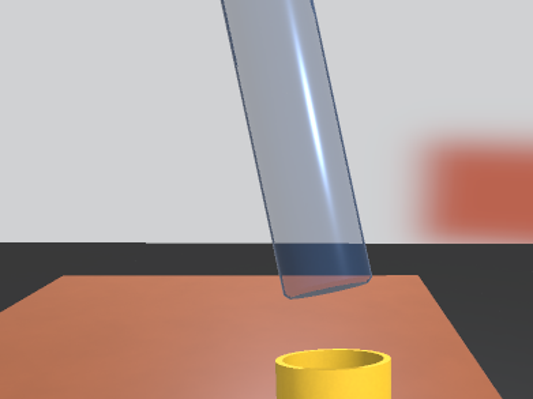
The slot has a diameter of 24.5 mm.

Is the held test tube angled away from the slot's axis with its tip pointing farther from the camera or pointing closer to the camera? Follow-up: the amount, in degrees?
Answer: 7° closer

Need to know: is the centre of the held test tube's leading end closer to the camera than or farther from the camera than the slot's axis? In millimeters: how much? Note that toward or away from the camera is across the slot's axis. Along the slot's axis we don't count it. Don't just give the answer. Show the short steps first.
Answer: Tip at (329, 290), slot at (333, 358)
Gap along the axis ≈ 16.8 mm
Pushed straight in, it lands at (330, 362)
Its miss has a component of 4.4 px closer to the camera
Scale that way ≈ 0.79 px/mm
Offset = 4.4 / 0.79 = 5.6 mm
Answer: 5.6 mm closer

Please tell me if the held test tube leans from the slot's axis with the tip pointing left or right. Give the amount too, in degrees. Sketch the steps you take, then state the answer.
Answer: Tip at (329, 290)
50 mm back along its center line: (283, 76)
If it were straight, that would be at (325, 61)
The difference has a component of 43.2 px left
At about 4.51 px/mm, that's 43.2 / 4.51 = 9.6 mm
Its rear end leans asin(9.6 / 50) = 11° that way, so its tip points right
Answer: 11° right
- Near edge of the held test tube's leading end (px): (327, 287)
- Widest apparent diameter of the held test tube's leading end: 81 px
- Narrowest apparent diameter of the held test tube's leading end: 6 px
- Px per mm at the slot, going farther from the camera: 0.8
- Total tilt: 13°
